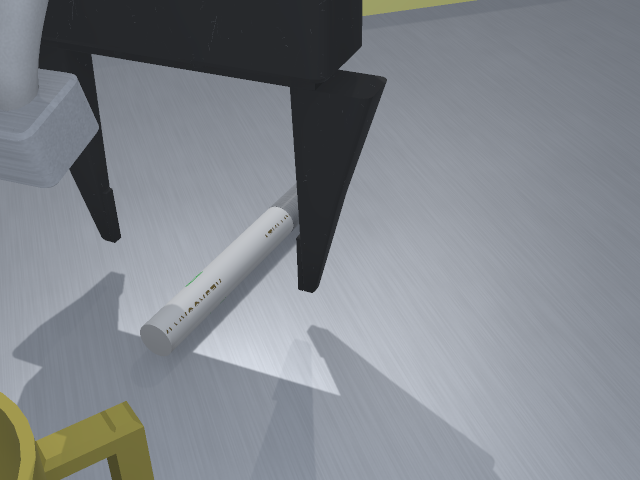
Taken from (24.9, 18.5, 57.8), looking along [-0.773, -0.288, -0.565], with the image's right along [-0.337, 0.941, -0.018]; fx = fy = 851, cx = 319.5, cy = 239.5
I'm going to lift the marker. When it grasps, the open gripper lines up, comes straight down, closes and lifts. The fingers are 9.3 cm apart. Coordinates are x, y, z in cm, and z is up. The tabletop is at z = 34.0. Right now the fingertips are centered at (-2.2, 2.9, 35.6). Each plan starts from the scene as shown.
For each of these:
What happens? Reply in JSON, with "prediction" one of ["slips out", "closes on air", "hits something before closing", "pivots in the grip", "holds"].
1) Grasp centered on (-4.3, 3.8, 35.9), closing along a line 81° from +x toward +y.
{"prediction": "closes on air"}
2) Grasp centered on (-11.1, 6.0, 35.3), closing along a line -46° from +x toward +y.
{"prediction": "slips out"}
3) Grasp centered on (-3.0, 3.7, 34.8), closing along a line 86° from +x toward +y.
{"prediction": "holds"}
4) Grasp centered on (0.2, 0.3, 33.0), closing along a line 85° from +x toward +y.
{"prediction": "hits something before closing"}
